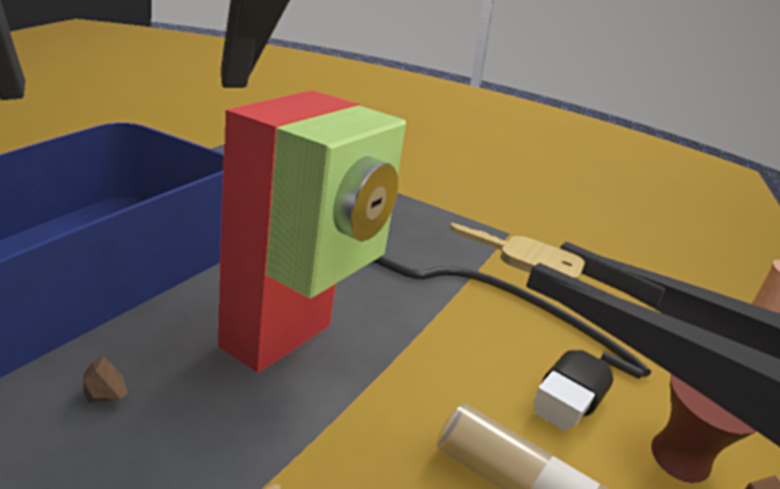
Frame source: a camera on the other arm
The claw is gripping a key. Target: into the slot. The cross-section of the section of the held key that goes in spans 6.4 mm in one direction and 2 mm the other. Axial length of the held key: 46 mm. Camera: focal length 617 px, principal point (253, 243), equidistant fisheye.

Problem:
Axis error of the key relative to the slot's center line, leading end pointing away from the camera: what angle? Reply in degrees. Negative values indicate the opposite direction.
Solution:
-6
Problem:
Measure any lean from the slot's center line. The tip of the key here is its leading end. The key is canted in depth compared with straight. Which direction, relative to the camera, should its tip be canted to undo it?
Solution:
Away from the camera
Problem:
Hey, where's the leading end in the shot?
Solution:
(450, 226)
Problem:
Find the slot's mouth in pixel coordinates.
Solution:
(376, 202)
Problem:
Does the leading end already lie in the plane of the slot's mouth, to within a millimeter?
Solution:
No
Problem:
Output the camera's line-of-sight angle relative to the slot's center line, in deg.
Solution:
63 deg
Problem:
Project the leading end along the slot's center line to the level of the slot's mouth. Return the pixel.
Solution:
(377, 196)
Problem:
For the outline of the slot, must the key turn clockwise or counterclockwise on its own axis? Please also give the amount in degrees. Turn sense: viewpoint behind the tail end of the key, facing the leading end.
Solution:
Can't tell exactly from this view: somewhere between 10 deg clockwise and 23 deg counterclockwise. A closer look or another angle would help.
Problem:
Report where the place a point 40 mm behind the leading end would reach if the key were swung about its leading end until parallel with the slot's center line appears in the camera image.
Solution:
(558, 272)
